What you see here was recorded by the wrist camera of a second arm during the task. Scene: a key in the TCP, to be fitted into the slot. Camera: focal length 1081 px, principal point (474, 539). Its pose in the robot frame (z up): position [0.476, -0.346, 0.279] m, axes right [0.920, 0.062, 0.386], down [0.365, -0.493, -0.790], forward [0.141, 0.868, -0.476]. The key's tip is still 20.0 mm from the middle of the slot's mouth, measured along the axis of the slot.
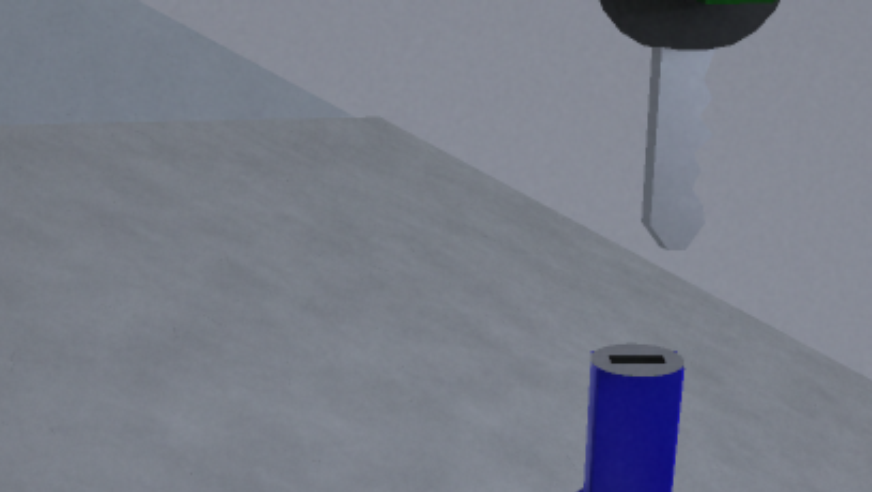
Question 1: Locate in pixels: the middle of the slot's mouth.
(637, 359)
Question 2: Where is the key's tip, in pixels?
(672, 248)
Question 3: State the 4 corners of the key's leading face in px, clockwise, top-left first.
(659, 246), (676, 245), (685, 249), (668, 250)
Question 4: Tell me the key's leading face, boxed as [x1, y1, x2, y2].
[659, 245, 685, 250]
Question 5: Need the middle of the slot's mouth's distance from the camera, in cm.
15.7 cm
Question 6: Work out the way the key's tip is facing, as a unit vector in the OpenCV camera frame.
[0.00, 0.91, 0.42]
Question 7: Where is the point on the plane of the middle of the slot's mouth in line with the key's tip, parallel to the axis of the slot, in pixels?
(658, 403)
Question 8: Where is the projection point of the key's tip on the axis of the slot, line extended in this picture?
(648, 216)
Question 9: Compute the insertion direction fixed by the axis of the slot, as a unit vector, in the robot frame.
[0.39, 0.00, -0.92]
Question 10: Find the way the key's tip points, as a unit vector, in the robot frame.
[0.39, -0.08, -0.92]
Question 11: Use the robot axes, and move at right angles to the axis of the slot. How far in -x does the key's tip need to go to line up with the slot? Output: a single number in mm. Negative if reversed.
1.5
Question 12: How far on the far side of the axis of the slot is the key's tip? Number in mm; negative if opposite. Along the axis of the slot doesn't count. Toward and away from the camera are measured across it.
-15.8
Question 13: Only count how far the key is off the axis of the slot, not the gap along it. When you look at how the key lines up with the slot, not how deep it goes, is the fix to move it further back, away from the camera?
Yes
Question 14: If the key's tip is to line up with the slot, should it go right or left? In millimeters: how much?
Left, 3.3 mm
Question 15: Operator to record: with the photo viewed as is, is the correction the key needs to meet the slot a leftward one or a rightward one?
Leftward
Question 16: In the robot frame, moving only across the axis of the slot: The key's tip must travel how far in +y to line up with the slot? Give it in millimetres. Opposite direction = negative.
16.0
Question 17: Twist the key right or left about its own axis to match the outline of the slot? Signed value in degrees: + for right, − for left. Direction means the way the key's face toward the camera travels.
-15
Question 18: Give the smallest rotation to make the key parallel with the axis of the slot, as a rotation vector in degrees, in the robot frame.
[4, 0, 2]
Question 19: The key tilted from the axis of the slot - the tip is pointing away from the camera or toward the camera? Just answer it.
Toward
